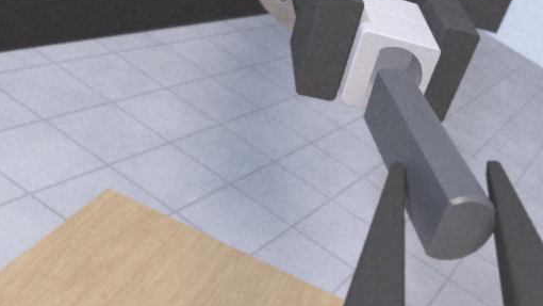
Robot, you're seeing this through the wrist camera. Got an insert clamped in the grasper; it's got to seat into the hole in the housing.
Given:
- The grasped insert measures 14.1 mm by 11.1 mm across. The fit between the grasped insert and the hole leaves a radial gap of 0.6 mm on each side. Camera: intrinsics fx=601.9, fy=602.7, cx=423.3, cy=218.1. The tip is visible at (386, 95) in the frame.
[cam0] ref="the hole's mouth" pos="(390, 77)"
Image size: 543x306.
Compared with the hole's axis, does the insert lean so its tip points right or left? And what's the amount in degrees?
Left, 6°
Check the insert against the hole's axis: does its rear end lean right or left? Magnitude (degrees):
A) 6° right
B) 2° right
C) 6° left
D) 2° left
A
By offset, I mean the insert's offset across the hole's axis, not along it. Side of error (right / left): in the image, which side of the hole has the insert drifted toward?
Left
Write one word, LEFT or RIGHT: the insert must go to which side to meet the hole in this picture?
RIGHT
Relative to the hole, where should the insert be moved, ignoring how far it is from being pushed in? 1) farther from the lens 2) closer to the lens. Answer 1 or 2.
1
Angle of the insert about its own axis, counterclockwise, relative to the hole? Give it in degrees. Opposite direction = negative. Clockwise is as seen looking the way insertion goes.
1
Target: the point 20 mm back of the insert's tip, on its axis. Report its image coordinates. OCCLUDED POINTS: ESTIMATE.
(412, 144)
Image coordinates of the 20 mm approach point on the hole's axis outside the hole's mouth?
(407, 124)
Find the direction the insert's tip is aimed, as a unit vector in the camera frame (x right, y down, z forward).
[-0.31, -0.63, 0.71]
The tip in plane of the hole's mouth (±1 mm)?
No
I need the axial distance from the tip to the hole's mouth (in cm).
0.93 cm
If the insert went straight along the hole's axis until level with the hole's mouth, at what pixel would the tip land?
(379, 75)
